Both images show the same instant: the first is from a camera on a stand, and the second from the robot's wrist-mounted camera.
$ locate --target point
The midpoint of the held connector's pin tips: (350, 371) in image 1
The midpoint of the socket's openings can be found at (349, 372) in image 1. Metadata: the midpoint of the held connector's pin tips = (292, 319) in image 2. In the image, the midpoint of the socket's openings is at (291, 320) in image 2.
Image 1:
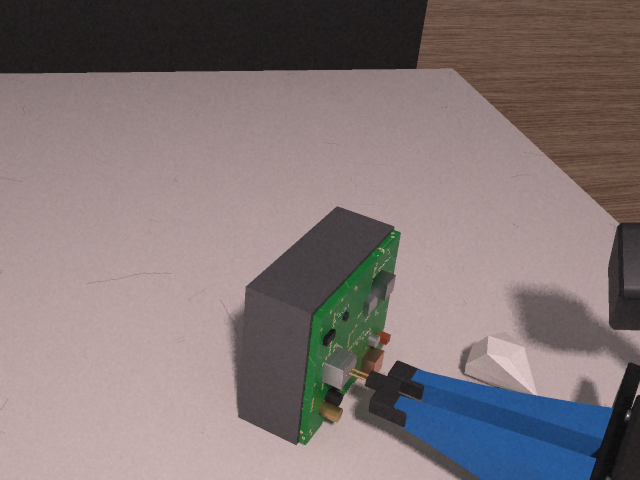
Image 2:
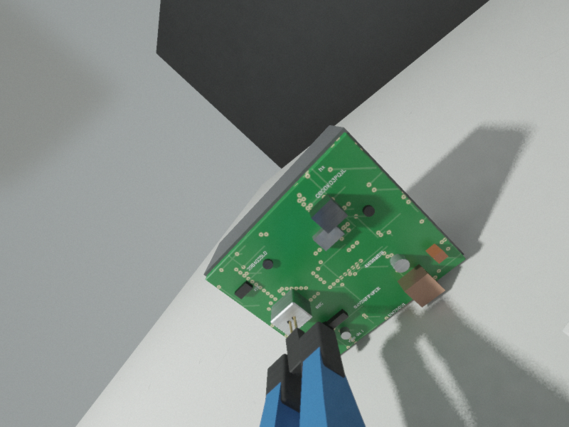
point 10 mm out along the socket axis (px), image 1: (371, 381)
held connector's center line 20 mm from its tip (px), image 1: (397, 389)
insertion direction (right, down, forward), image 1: [-0.88, -0.33, 0.36]
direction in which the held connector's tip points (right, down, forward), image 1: [-0.91, -0.32, 0.27]
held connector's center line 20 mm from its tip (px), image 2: (300, 366)
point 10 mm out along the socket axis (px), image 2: (292, 342)
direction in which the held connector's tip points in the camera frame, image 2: [-0.09, -0.30, 0.95]
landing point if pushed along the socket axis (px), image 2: (292, 319)
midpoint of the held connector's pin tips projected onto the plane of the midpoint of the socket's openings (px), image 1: (349, 370)
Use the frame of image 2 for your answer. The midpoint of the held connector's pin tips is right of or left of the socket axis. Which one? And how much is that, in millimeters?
right, 0.3 mm
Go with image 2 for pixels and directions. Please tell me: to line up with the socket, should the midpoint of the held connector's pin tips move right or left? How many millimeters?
left, 0.3 mm
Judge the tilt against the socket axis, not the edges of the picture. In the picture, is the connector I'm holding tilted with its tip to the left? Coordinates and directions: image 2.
Yes
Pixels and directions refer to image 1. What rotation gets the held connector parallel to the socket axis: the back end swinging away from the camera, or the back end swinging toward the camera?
toward
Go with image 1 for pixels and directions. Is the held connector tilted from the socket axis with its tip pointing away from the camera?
no
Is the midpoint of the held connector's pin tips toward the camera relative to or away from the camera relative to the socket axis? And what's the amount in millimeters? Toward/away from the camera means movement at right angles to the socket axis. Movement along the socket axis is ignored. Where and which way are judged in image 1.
away, 0.3 mm
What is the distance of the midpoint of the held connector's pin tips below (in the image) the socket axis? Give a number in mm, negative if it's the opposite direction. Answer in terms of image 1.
-0.6
